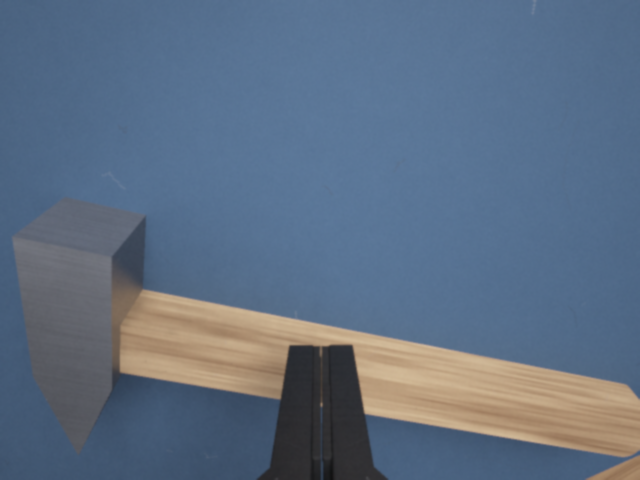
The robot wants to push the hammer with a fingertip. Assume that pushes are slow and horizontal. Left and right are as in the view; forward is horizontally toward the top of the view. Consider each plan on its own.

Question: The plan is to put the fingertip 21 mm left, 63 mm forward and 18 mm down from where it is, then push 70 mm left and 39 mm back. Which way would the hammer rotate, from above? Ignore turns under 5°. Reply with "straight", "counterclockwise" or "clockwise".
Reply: counterclockwise

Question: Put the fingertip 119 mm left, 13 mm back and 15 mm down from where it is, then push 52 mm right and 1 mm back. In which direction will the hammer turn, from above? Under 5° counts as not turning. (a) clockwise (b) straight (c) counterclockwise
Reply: c
